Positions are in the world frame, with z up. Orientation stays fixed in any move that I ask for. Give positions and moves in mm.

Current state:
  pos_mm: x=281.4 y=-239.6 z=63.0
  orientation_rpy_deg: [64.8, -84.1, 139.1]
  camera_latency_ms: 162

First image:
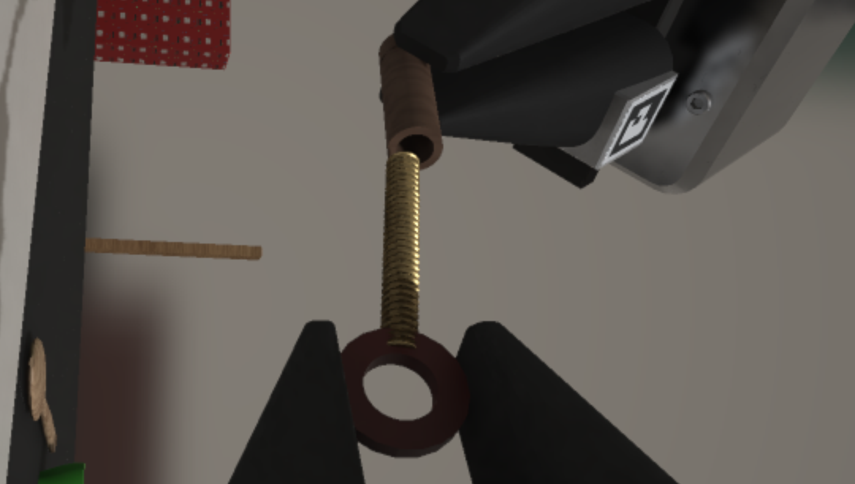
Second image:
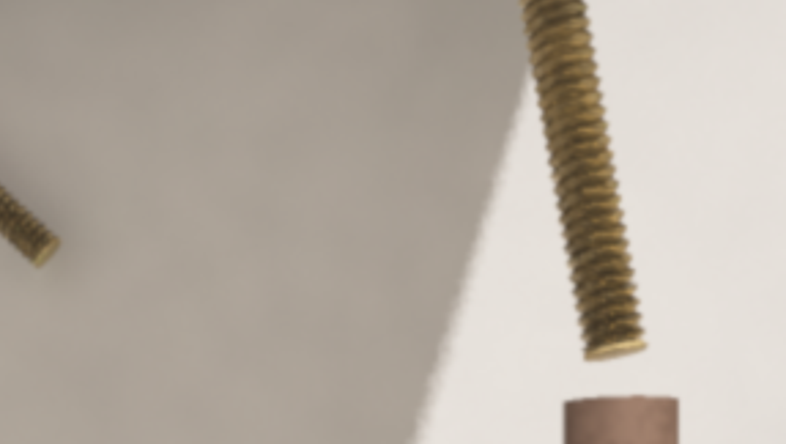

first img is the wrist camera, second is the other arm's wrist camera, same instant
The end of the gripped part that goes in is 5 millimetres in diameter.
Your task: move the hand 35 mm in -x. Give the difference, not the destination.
x=-35.0 y=0.0 z=0.0
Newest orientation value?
[64.8, -84.1, 139.1]
